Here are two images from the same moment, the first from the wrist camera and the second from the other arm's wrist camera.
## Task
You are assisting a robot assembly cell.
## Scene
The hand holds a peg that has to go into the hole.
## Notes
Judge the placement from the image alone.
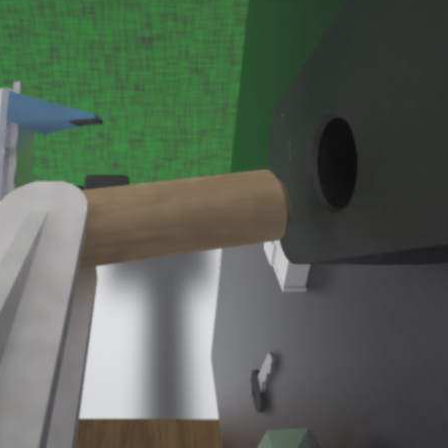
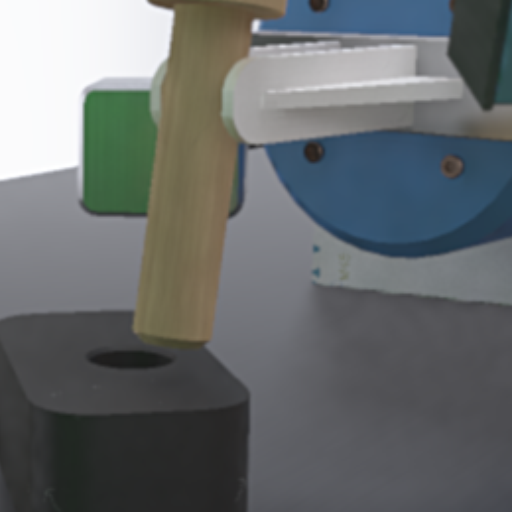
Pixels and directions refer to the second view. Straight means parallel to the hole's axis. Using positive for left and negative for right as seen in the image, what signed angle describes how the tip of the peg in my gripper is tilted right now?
6.7°
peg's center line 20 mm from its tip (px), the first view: (184,215)
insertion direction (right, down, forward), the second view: [0.01, 0.98, 0.20]
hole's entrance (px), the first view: (331,162)
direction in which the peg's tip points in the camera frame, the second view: [-0.12, 0.99, 0.07]
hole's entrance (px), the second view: (130,356)
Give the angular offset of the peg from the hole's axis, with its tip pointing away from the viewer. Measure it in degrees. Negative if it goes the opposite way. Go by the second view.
-8.0
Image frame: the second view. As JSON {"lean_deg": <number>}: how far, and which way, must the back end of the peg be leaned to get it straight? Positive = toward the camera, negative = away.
{"lean_deg": 8.0}
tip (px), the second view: (170,344)
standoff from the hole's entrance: 5.8 mm
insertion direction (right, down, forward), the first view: [1.00, 0.00, 0.00]
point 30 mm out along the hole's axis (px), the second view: (132,204)
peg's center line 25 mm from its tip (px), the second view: (188,210)
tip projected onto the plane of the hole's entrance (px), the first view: (306,203)
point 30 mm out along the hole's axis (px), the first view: (162,162)
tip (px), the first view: (278,203)
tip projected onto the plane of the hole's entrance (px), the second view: (170,375)
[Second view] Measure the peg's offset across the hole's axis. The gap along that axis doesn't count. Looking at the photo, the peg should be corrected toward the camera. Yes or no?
No
